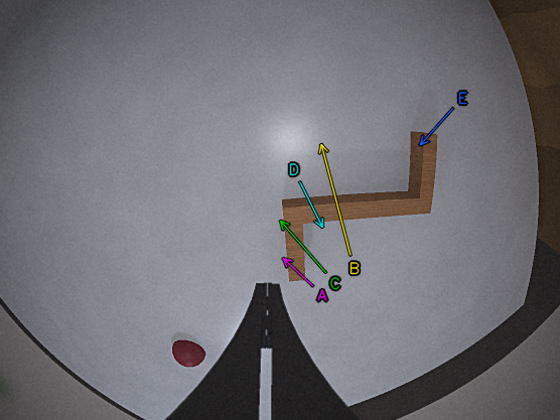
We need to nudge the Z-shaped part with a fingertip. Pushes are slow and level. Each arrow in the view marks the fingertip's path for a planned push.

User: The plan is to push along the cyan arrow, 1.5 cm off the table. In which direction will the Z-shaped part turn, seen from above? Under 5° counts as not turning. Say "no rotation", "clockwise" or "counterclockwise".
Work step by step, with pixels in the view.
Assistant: The push goes from [300, 182] to [322, 226].
In the view, it goes mostly down.
The center of mass is at [361, 205].
The push's line passes left of the center of mass.
Pushing down, left of the center of mass, turns it counterclockwise.
Answer: counterclockwise
